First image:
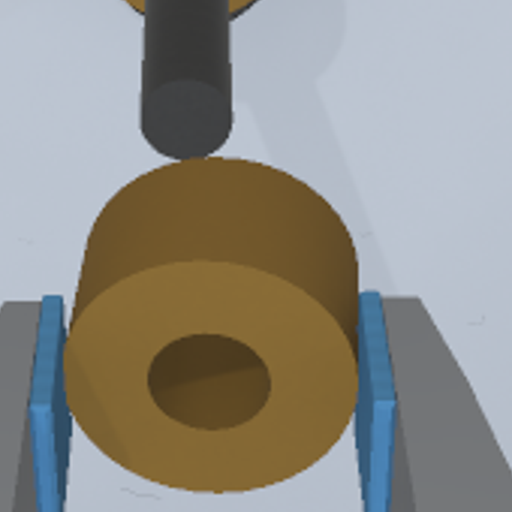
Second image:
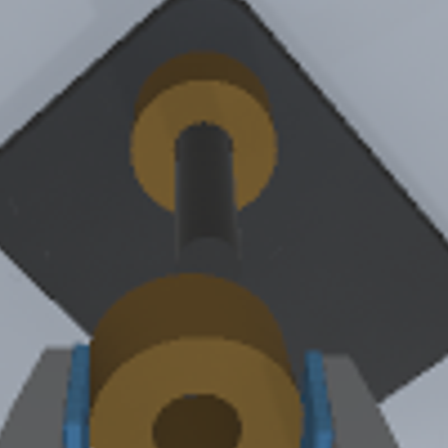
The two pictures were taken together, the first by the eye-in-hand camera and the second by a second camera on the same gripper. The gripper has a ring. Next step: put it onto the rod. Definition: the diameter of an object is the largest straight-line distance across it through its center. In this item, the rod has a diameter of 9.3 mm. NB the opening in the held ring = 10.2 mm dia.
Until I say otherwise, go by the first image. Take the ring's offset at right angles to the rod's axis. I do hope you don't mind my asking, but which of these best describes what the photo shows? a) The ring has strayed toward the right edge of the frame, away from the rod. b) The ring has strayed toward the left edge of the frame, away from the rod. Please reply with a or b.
a

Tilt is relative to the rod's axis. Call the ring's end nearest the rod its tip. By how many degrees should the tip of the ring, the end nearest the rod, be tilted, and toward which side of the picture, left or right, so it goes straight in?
4° to the left

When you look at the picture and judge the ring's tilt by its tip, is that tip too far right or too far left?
The tip is too far right.

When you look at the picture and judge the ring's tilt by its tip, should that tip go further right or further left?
The tip should go further left.
